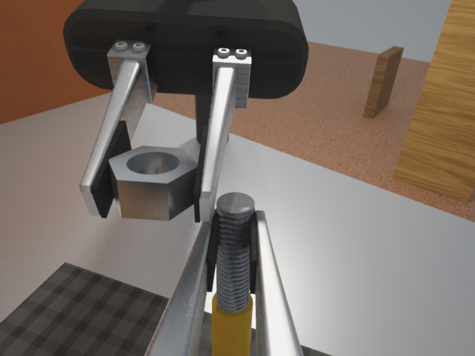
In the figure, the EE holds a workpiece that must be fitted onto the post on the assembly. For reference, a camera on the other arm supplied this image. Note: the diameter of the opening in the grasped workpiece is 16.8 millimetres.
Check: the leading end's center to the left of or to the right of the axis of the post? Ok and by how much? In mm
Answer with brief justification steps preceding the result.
Leading end at (155, 198), post at (235, 201)
Gap along the axis ≈ 10.8 mm
Pushed straight on, it lands at (158, 224)
Its miss has a component of 77.6 px to the left
Scale that way ≈ 2.66 px/mm
Offset = 77.6 / 2.66 = 29.2 mm
=> left, 29.2 mm
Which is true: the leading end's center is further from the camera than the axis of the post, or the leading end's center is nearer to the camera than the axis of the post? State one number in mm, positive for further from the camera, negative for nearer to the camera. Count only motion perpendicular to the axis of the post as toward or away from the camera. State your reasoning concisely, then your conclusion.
Leading end at (155, 198), post at (235, 201)
Gap along the axis ≈ 10.8 mm
Pushed straight on, it lands at (158, 224)
Its miss has a component of 19.6 px nearer to the camera
Scale that way ≈ 1.48 px/mm
Offset = 19.6 / 1.48 = 13.2 mm
=> -13.2
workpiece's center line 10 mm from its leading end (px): (154, 172)
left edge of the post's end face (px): (217, 202)
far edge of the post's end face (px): (233, 192)
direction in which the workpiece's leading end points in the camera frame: [-0.06, 0.88, 0.47]
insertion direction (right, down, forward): [-0.03, 0.88, 0.48]
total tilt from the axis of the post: 2°
